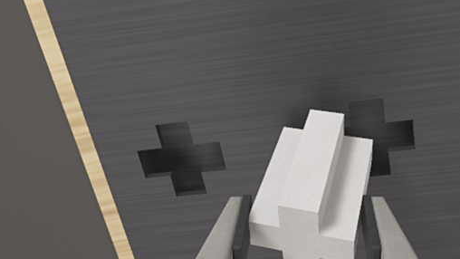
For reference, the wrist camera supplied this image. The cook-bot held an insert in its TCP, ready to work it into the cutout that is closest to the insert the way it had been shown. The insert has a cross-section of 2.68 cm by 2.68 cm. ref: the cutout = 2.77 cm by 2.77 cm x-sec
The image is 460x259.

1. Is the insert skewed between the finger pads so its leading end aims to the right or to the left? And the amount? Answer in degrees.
right, 13.5 deg

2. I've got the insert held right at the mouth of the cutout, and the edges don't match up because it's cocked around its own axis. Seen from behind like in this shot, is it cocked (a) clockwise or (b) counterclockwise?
a

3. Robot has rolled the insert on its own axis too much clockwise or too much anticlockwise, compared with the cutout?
clockwise

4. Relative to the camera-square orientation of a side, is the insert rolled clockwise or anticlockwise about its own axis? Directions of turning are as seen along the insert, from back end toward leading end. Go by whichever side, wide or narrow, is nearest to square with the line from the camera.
anticlockwise

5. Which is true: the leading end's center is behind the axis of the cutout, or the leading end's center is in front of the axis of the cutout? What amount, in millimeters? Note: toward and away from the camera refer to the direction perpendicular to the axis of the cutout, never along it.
in front, 3 mm

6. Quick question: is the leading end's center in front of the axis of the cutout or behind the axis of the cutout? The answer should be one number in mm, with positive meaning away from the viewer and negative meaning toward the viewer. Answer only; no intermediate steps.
-3

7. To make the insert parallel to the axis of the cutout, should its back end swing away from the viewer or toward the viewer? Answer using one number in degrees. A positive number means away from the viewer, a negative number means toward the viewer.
-13.9

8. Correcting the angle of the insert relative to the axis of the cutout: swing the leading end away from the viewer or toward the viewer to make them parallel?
away
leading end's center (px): [327, 144]
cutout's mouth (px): [370, 139]
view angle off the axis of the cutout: 30.8 deg
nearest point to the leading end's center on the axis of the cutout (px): [371, 151]
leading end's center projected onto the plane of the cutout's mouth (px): [327, 133]
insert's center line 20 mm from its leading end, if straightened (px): [327, 184]
